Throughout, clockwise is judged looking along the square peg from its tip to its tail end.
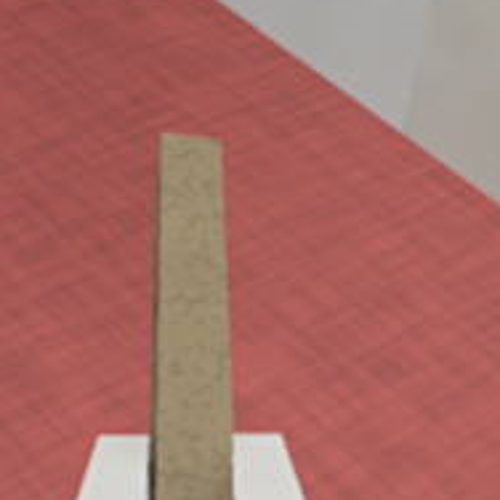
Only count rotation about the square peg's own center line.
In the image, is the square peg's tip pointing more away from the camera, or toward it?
away
